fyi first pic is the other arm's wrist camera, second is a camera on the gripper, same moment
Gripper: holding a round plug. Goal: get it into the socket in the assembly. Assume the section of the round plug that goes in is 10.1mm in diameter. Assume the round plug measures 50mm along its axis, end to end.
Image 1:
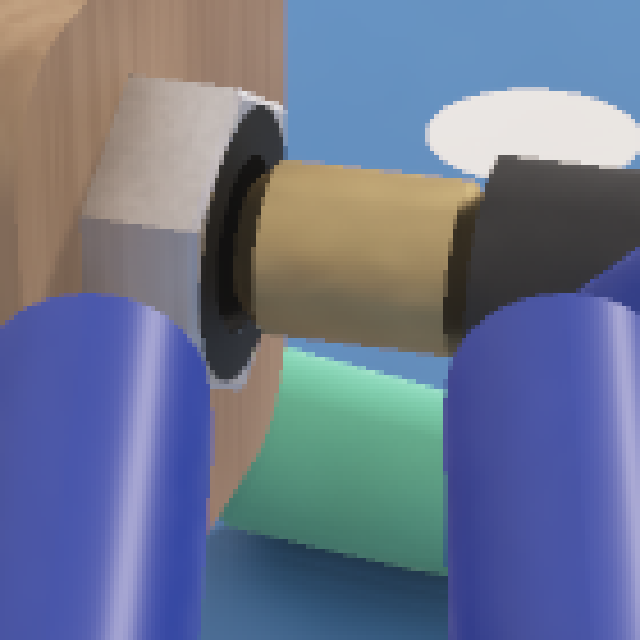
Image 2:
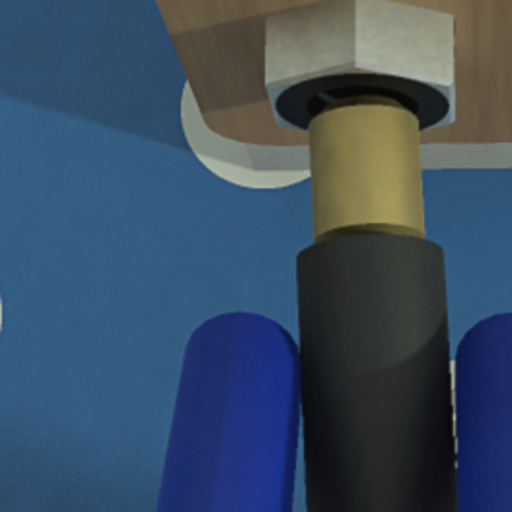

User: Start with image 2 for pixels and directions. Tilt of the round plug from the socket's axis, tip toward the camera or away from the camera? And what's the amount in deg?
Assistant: 0 degrees
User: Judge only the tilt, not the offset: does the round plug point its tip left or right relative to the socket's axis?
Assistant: Left
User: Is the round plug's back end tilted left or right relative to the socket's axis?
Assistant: Right
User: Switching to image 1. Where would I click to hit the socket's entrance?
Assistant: x=244, y=243
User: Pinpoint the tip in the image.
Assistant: x=250, y=243
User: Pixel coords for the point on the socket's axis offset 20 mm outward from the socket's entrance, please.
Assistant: x=584, y=292
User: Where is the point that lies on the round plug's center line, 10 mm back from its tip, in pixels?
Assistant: x=420, y=264
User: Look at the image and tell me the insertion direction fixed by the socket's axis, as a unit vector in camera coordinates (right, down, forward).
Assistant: [-0.96, -0.15, 0.23]
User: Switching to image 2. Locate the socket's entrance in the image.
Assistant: x=362, y=106
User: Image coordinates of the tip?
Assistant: x=362, y=110
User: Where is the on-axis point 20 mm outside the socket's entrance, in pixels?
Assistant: x=361, y=318
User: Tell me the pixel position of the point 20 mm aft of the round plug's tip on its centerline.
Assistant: x=373, y=321
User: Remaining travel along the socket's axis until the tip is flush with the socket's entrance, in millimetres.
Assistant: 0.3 mm
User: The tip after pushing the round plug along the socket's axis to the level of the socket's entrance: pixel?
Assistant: x=362, y=106
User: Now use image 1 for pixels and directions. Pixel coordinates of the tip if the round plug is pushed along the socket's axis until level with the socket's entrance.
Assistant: x=244, y=243
